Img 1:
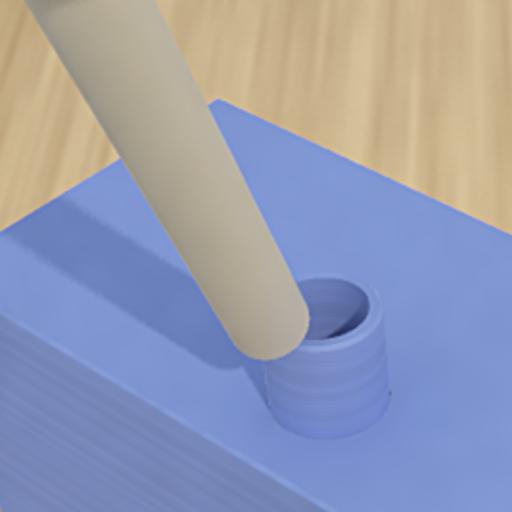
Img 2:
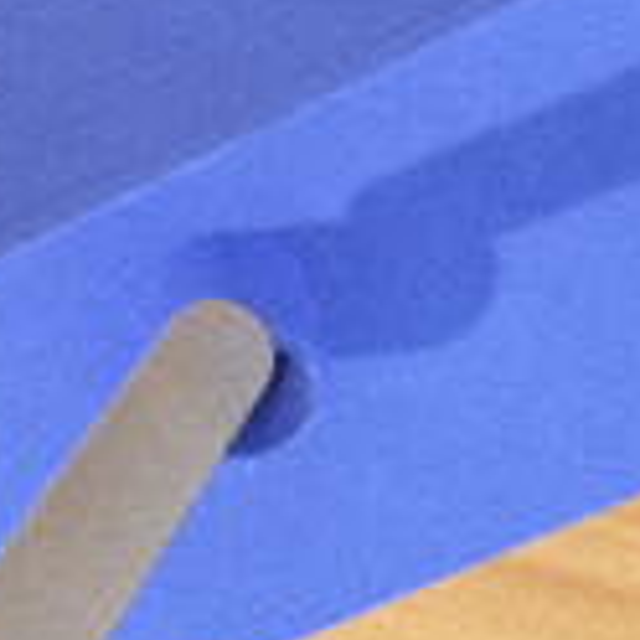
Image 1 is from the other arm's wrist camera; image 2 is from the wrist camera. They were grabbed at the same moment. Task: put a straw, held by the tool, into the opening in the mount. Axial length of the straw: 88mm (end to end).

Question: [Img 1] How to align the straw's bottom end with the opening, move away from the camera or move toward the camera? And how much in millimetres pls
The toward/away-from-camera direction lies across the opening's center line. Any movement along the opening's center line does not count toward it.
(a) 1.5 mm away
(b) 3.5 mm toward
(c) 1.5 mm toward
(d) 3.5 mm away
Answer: d
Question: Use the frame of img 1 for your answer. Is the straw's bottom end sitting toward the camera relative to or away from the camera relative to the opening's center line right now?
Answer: toward
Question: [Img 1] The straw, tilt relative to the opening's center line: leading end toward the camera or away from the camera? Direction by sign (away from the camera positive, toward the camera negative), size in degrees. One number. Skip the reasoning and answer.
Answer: 25
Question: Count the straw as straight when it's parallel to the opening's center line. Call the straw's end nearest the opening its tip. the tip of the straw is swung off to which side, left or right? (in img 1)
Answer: right
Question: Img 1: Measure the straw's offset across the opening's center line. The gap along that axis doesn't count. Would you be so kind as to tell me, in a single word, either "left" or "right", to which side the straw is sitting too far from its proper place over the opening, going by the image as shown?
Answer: left
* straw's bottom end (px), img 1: (268, 322)
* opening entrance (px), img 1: (320, 308)
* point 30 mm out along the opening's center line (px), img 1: (289, 7)
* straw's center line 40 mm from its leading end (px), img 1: (130, 71)
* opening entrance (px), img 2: (243, 402)
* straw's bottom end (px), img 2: (216, 354)
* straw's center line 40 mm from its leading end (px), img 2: (34, 618)
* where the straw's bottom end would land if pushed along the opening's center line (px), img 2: (212, 337)
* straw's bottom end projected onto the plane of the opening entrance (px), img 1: (271, 337)
